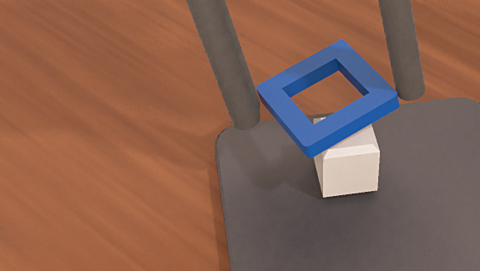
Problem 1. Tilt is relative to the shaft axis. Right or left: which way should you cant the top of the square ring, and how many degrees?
Right, 11 degrees

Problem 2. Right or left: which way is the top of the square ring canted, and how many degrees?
Left, 11 degrees

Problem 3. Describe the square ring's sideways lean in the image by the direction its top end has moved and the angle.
Left, 11°

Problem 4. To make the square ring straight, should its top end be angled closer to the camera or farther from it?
It should be angled farther from the camera.

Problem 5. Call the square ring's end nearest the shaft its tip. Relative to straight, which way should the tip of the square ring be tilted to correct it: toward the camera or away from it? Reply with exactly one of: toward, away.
toward

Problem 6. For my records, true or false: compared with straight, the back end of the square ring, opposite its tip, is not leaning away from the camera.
True

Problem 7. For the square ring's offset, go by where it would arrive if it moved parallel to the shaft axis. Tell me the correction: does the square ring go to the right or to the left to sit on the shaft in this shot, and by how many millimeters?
To the right, 6 millimeters

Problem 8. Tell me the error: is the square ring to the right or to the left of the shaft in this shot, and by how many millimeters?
To the left, 6 millimeters

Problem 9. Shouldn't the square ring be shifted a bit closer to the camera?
Yes

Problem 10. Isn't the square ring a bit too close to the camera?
No

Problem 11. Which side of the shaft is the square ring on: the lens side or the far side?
the far side

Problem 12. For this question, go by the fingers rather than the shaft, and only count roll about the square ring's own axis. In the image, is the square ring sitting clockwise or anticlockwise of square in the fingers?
anticlockwise

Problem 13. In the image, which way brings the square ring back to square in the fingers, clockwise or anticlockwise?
clockwise

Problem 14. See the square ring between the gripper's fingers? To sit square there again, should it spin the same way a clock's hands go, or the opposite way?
It should spin the same way as a clock's hands, by 27°.

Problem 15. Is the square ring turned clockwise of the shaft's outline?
No.

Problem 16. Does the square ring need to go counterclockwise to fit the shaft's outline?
No

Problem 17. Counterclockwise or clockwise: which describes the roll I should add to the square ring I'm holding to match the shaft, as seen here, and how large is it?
Clockwise, 20°.
